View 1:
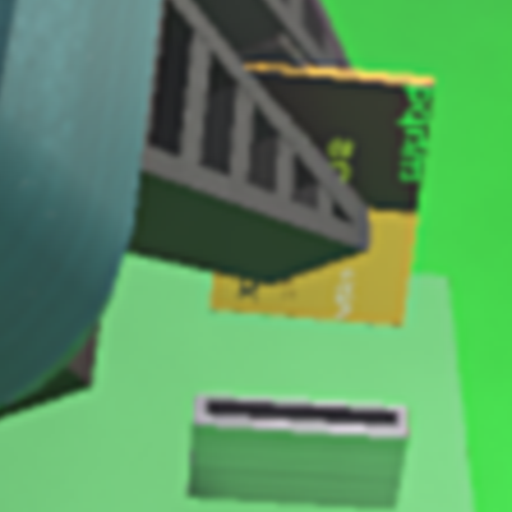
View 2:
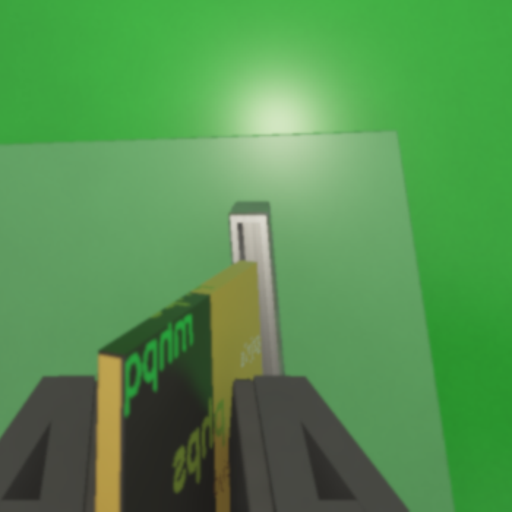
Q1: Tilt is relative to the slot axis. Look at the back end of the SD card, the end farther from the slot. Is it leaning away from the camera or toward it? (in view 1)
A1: Away

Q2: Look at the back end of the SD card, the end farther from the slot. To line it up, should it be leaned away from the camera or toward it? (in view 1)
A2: Toward it

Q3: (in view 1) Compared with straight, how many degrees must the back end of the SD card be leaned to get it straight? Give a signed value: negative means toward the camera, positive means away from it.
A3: -14°

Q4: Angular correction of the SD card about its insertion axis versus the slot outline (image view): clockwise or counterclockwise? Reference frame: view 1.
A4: counterclockwise

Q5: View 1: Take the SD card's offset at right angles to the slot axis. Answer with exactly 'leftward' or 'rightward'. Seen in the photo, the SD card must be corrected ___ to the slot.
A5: rightward
